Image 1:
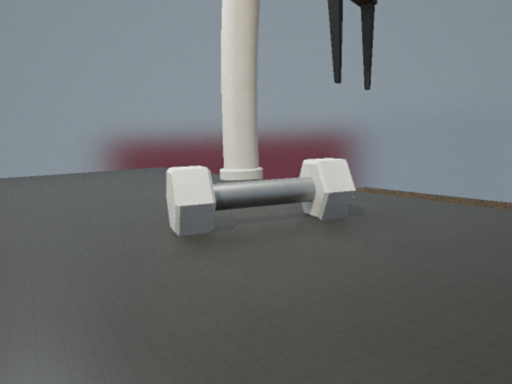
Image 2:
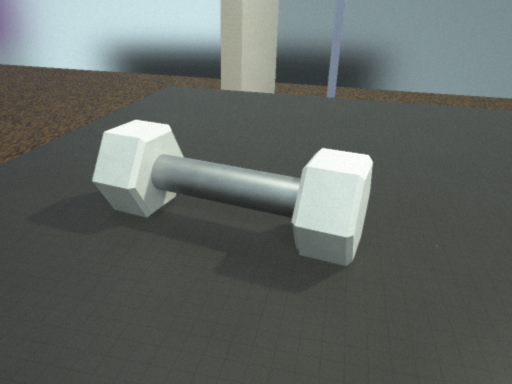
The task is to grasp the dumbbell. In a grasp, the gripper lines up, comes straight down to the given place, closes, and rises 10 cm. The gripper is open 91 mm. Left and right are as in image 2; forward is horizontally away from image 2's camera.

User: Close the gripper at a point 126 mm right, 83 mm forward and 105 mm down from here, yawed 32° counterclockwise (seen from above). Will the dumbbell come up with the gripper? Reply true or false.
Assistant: false
